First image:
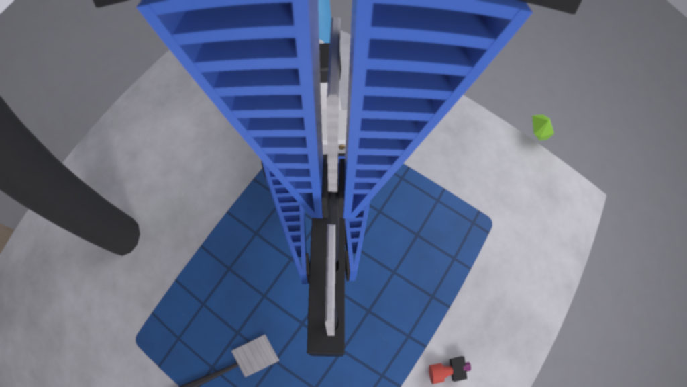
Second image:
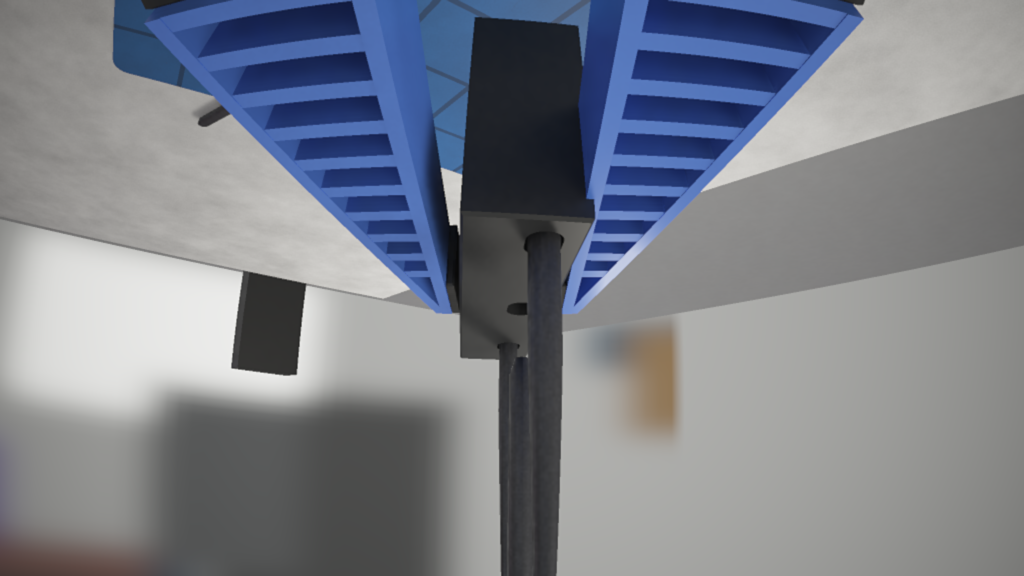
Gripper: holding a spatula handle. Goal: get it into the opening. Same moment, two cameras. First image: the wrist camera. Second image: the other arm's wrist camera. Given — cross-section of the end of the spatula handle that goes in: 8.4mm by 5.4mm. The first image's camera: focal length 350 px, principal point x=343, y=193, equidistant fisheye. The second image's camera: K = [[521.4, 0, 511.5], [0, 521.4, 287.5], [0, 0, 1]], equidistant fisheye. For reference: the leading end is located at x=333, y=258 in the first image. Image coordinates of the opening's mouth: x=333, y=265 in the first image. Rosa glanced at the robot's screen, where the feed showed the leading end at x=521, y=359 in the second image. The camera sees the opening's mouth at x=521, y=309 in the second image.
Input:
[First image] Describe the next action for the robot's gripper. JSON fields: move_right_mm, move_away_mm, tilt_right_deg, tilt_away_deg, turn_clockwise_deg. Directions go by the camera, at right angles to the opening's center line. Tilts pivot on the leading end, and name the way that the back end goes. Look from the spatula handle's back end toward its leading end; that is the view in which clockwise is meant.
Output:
{"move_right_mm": 0.0, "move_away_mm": -0.5, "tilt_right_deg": 0, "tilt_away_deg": 0, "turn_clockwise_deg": 0}
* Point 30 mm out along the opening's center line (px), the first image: x=333, y=249
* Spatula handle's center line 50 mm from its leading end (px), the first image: x=333, y=225
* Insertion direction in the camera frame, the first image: [-0.02, 0.48, 0.88]
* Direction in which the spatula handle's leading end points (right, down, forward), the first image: [-0.03, 0.48, 0.88]
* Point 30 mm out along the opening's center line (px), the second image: x=520, y=433
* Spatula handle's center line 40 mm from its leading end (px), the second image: x=520, y=531
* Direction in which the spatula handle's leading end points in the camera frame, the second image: [0.01, -0.93, 0.36]
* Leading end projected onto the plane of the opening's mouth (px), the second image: x=521, y=308
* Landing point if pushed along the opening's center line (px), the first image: x=333, y=264
